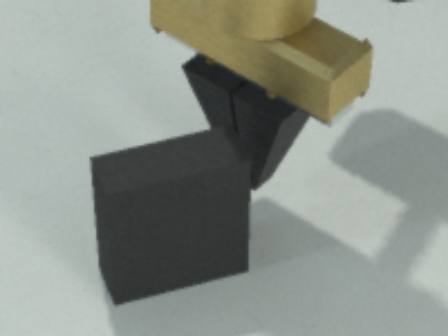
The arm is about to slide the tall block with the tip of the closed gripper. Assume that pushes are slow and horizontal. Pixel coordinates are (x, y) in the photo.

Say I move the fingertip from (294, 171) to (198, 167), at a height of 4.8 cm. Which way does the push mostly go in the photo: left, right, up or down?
left

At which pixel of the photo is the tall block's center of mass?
(172, 216)

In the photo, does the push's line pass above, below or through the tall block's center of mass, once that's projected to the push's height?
Above it

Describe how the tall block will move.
It slides, and turns counterclockwise by about 30° (seen from above).
